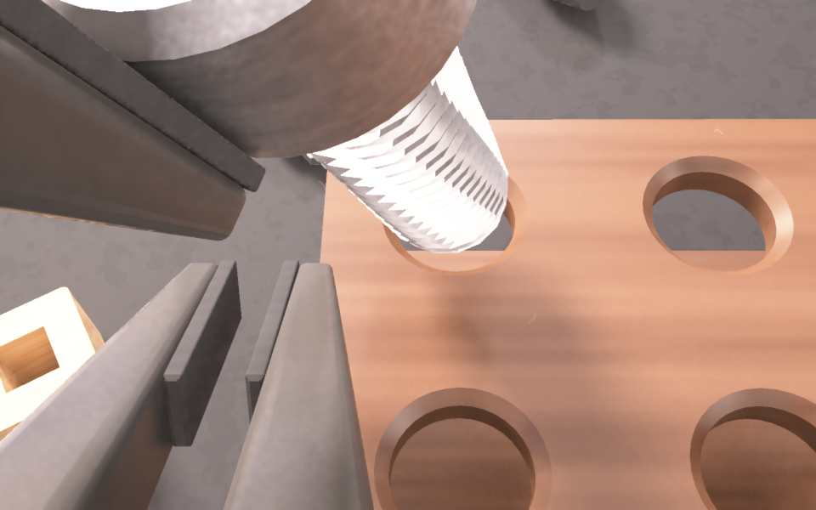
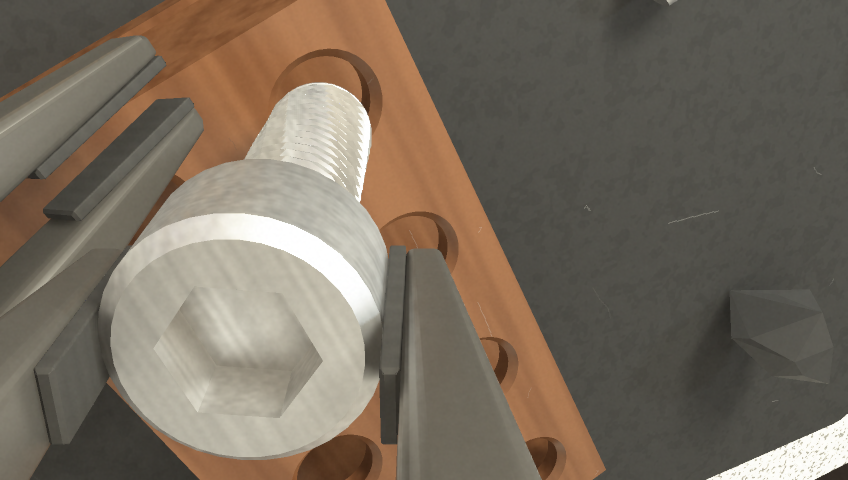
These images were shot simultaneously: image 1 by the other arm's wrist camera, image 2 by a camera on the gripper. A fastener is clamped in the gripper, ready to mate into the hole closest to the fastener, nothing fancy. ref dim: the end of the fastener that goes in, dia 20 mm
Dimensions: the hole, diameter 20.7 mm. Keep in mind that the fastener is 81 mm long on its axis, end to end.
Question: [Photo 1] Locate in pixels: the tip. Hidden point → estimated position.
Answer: (446, 192)

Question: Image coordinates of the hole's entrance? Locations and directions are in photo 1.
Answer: (455, 213)

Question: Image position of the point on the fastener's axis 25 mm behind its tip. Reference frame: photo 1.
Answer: (406, 136)

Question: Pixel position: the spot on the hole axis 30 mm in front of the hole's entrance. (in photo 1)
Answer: (463, 85)

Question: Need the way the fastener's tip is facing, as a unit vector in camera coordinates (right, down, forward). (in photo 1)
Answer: [0.24, 0.21, 0.95]

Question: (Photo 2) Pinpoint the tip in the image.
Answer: (321, 130)

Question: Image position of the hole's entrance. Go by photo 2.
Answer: (326, 108)

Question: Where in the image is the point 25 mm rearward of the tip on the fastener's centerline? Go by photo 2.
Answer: (305, 174)

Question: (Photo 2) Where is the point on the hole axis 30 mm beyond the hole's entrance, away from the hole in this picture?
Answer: (380, 159)

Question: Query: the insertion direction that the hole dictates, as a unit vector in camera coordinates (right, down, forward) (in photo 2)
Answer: [-0.41, -0.42, 0.81]

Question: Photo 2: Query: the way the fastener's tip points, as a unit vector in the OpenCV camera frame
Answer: [0.00, -0.41, 0.91]

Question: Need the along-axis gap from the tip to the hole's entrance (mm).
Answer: 12 mm

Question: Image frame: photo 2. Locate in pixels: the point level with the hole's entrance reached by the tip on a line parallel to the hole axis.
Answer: (304, 112)

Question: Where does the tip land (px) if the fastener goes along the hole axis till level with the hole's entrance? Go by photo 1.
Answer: (444, 234)

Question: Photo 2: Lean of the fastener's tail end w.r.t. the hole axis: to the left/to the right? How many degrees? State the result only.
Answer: Left, 24 degrees

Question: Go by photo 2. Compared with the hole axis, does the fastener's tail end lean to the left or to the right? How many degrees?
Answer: Left, 24 degrees

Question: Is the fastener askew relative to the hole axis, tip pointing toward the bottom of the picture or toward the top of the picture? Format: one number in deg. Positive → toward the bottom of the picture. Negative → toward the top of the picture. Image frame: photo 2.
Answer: 4

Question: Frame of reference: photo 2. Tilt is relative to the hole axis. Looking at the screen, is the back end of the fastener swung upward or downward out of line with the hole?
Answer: upward

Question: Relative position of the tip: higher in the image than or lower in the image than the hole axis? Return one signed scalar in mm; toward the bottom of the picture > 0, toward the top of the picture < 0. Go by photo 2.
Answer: 0

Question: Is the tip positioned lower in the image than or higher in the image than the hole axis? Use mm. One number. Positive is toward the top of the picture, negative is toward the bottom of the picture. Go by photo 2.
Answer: 0

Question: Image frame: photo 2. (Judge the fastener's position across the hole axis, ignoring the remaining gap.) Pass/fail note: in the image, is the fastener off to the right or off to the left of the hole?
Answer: Off to the left

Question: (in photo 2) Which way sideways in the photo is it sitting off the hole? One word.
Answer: left
